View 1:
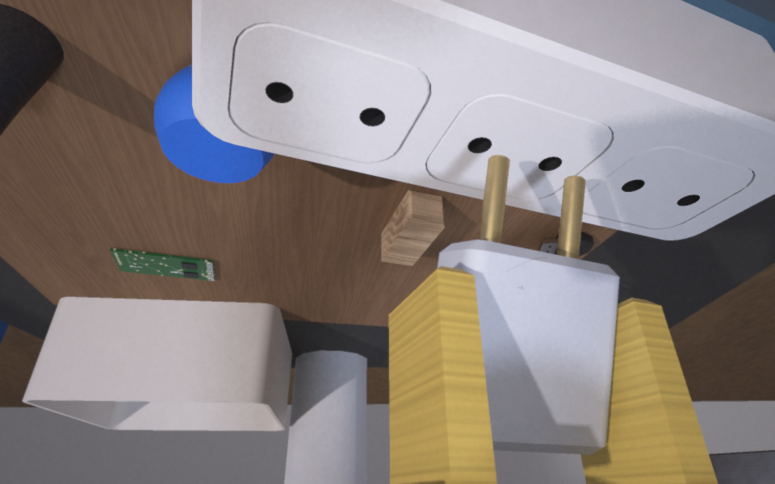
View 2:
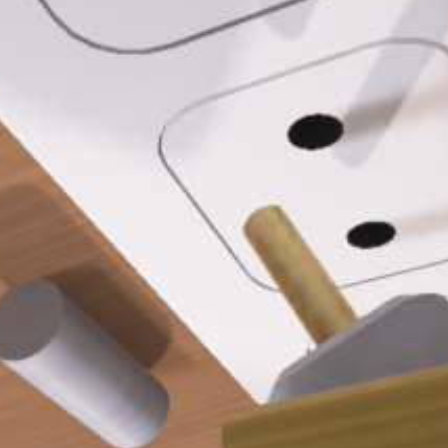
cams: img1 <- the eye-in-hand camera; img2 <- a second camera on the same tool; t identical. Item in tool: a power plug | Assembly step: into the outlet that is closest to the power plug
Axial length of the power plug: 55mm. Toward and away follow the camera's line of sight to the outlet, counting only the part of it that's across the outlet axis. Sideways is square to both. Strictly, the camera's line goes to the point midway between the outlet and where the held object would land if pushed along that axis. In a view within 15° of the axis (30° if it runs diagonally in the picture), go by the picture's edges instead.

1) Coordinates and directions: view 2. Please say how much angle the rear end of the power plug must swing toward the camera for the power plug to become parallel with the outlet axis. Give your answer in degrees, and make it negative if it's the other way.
-6
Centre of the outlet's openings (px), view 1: x=515, y=155
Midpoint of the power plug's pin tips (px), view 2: x=295, y=268
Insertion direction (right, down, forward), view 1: [-0.01, -0.87, 0.49]
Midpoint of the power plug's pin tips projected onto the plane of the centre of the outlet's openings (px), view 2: x=288, y=202

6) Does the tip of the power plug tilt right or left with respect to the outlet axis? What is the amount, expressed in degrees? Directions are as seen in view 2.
Left, 23°

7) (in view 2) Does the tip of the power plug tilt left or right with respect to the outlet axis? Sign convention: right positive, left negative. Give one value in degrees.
-23
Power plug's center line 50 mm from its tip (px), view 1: x=512, y=412

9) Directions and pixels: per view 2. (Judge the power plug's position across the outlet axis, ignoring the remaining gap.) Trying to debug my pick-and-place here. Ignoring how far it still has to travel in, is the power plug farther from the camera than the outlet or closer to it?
Farther

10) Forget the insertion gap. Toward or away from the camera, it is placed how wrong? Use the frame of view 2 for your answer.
Too far away from the camera
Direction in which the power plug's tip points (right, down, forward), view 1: [0.14, -0.98, 0.13]
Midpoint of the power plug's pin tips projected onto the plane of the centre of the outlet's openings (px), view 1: x=532, y=138
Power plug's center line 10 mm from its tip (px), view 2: x=343, y=339
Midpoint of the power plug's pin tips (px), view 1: x=538, y=168
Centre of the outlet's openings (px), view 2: x=344, y=187
